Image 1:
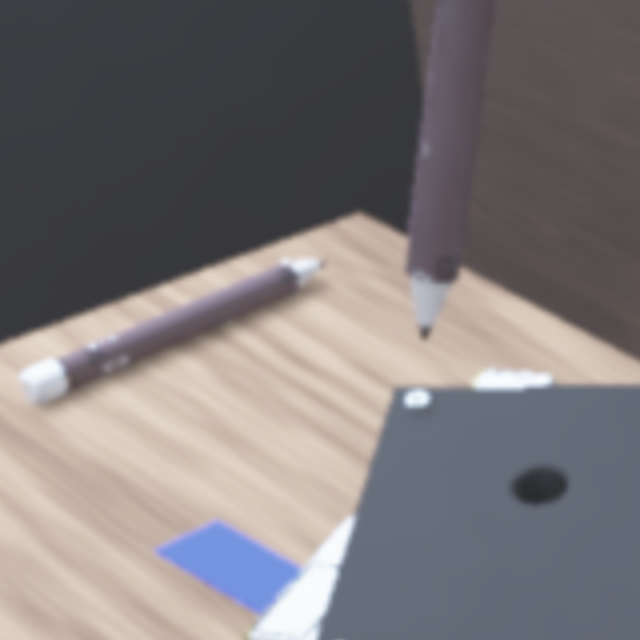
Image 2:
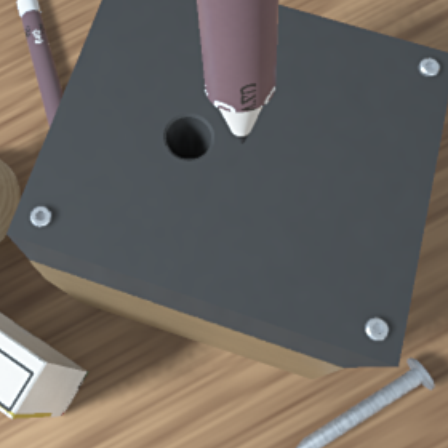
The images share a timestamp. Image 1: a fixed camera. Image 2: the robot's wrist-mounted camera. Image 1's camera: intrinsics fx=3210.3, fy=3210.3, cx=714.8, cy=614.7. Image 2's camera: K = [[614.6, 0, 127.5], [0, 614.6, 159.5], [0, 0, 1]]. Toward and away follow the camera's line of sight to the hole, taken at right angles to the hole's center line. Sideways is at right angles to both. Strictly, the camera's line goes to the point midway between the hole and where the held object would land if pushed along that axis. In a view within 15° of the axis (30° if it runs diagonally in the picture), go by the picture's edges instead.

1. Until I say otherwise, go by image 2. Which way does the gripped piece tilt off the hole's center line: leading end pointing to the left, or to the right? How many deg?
right, 15.0 degrees

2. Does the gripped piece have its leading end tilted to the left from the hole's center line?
no

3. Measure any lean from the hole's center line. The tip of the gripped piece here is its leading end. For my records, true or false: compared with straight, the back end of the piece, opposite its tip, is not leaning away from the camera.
False

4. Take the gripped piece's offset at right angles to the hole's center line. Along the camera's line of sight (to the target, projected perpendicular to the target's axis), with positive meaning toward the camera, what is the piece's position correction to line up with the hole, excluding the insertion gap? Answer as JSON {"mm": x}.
{"mm": -12.9}

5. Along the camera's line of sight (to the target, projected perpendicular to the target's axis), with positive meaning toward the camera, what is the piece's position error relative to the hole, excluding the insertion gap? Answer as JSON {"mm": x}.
{"mm": 12.9}

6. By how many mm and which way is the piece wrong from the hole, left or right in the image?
8.9 mm right
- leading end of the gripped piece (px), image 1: (423,339)
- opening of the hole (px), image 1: (540,485)
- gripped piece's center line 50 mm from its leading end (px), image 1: (460,52)
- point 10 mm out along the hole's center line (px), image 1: (532,440)
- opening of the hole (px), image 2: (189,136)
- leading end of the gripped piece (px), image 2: (241,141)
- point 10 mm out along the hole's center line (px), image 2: (193,118)
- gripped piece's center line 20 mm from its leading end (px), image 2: (238,41)
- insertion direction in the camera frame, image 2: [0.00, 0.32, 0.95]
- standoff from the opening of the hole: 37.8 mm
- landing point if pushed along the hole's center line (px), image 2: (209,205)
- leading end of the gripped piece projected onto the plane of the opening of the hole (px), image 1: (458,516)

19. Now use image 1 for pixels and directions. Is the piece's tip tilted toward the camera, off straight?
Yes.

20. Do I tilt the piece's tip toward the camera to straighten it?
No.

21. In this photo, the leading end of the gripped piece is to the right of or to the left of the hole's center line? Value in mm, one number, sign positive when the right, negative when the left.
-15.0

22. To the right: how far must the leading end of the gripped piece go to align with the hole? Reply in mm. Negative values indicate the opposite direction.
15.0
